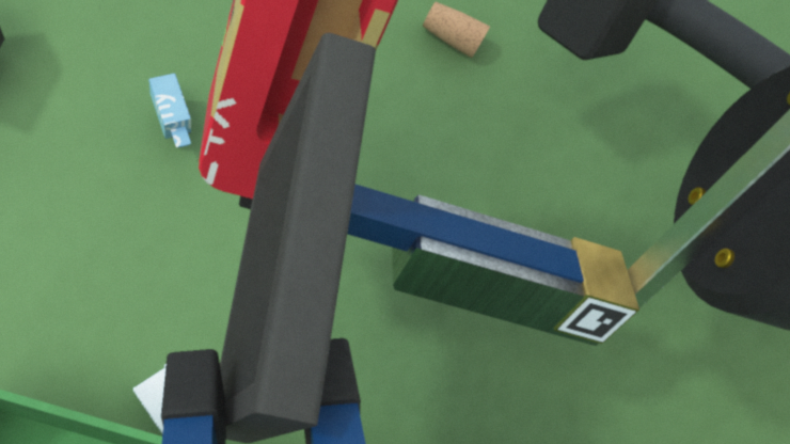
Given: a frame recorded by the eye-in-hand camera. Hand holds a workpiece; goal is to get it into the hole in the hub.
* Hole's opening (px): [324, 37]
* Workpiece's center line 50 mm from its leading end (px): [265, 352]
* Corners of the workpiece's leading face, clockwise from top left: [324, 30], [378, 47], [297, 176], [258, 166]
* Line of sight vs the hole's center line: 29°
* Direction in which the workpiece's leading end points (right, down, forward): [0.17, -0.95, 0.27]
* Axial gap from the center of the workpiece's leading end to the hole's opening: 13.6 mm
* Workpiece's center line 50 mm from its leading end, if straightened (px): [309, 304]
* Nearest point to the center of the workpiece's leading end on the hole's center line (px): [326, 74]
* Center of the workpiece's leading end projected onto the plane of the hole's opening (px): [308, 79]

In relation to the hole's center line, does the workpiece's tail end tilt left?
Yes

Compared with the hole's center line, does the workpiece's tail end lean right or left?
Left

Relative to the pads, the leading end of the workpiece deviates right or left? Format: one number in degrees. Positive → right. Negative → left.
15

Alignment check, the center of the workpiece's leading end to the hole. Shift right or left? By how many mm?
Right, 3.7 mm

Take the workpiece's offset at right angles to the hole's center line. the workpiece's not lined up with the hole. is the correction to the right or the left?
to the right

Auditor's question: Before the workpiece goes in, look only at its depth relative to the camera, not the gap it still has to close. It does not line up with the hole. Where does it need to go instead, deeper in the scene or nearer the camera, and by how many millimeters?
Nearer the camera, 9.6 mm

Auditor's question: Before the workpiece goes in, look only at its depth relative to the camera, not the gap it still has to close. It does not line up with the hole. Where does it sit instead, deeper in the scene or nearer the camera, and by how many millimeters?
Deeper in the scene, 9.6 mm

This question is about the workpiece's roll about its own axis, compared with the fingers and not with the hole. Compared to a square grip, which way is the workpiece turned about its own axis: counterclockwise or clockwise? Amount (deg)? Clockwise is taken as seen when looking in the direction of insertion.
Clockwise, 15°

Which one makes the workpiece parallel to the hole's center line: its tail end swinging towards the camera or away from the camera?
Towards

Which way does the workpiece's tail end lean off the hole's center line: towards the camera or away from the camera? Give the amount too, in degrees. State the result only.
Away, 23°

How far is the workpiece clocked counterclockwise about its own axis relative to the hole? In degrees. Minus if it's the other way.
1
